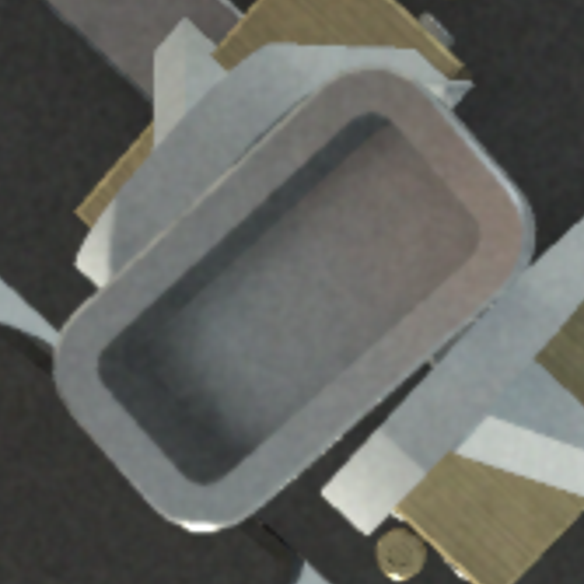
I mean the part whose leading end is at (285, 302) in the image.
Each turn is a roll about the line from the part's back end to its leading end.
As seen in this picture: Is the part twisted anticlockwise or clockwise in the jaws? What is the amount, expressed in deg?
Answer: Clockwise, 6.0 degrees

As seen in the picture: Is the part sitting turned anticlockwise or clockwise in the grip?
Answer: Clockwise
